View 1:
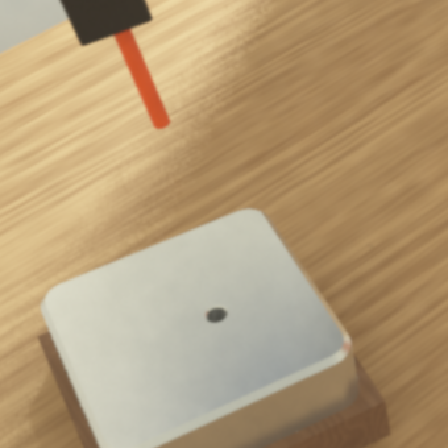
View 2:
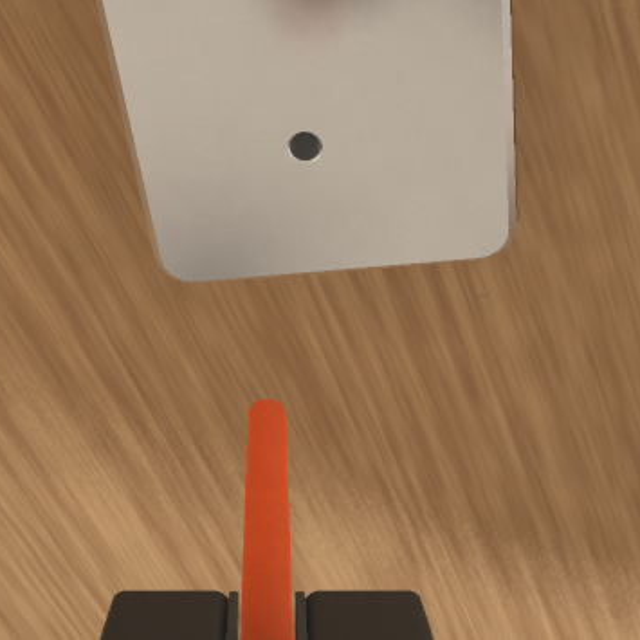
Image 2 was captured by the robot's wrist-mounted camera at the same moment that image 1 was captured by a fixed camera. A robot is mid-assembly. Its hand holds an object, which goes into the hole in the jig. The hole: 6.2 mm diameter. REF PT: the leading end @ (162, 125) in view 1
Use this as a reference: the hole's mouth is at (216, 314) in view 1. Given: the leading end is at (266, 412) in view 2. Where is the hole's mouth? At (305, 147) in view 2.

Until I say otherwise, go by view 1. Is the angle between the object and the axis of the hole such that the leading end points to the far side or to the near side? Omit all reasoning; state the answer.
Near side
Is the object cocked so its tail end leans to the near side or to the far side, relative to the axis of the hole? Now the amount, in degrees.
Far side, 4°
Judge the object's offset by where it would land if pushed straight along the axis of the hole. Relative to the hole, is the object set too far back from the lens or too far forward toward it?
Too far forward toward the lens, 2.4 mm.
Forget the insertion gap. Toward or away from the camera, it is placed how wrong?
Too much toward the camera
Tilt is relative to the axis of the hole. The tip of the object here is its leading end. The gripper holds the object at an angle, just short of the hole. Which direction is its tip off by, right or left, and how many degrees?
Right, 7 degrees
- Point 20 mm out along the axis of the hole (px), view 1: (203, 267)
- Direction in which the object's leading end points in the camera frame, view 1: [0.20, 0.76, 0.62]
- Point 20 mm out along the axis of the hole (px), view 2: (301, 196)
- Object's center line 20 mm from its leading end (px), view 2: (266, 534)
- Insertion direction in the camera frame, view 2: [0.07, -0.43, 0.90]
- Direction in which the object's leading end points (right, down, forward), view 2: [0.00, -0.33, 0.94]
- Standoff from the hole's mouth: 75.6 mm
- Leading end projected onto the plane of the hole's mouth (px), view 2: (292, 145)
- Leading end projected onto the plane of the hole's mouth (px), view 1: (216, 320)
